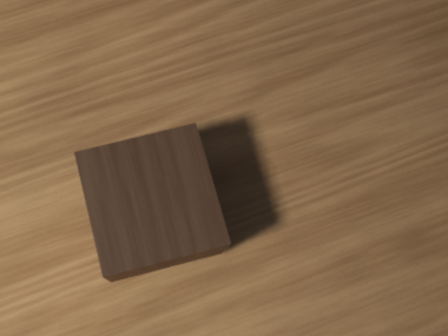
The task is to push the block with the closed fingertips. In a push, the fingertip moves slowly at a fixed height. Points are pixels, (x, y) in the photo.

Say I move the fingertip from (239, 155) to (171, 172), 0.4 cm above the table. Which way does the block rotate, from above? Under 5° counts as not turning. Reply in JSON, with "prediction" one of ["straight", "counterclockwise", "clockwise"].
{"prediction": "counterclockwise"}
